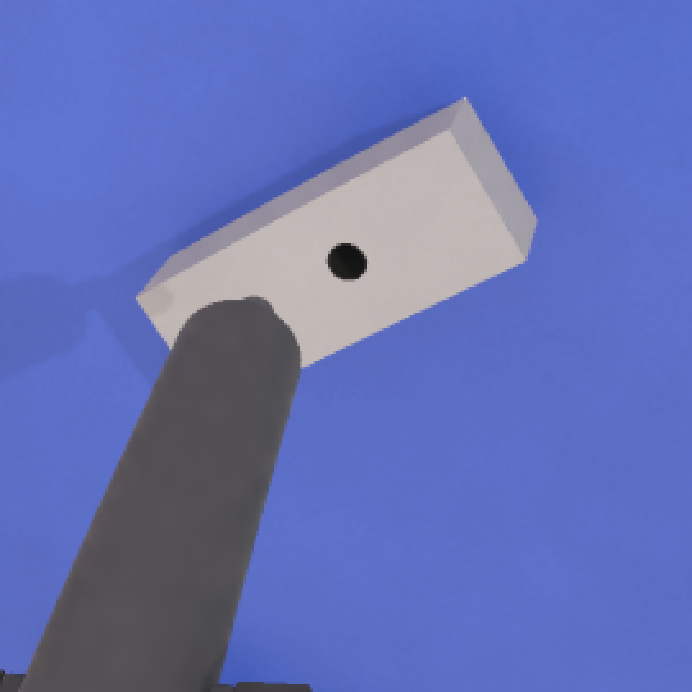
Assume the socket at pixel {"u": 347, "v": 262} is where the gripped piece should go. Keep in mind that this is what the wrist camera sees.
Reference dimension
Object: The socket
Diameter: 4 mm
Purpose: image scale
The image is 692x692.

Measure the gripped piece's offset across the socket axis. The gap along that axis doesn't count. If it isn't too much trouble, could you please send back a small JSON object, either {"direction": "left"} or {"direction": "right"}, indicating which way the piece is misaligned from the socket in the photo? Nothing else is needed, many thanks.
{"direction": "left"}
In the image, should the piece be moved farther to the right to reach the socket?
Yes
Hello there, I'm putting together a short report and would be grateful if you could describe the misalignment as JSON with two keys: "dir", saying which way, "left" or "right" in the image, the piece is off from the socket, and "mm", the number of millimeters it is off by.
{"dir": "left", "mm": 4.7}
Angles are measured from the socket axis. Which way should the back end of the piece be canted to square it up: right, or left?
It should be canted left.
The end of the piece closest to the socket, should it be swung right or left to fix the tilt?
It should be swung right.
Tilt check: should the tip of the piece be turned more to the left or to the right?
right
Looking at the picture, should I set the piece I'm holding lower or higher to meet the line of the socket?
lower
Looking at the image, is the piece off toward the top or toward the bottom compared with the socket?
It's off toward the top of the image.
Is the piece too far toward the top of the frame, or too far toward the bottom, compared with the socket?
Too far toward the top
